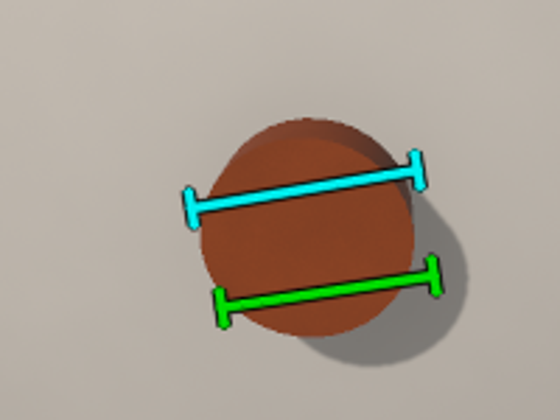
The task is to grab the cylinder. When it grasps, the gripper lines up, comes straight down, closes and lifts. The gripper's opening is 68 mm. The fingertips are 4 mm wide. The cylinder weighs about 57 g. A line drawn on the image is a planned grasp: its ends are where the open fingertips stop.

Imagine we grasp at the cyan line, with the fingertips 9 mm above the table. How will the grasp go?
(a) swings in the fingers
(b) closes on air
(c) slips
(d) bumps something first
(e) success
e
